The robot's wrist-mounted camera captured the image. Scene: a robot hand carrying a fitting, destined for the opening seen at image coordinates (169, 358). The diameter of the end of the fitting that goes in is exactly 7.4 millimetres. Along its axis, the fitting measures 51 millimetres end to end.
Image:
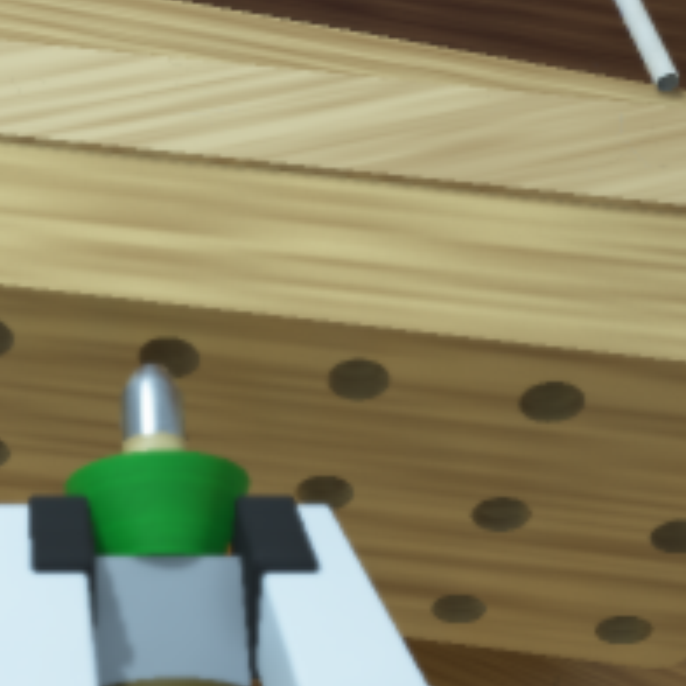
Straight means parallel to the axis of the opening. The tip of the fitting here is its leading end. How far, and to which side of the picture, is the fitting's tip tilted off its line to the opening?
7° to the left
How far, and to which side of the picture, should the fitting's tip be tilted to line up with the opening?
7° to the right
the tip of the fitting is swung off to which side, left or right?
left
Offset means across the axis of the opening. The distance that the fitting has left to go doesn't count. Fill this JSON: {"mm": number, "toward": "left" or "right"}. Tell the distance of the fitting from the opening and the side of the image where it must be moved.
{"mm": 2.2, "toward": "right"}
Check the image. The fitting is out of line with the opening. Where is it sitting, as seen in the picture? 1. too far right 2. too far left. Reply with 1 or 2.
2
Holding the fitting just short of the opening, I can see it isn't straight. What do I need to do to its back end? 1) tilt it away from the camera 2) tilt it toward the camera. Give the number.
2
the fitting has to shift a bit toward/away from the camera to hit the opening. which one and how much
away, 19.5 mm
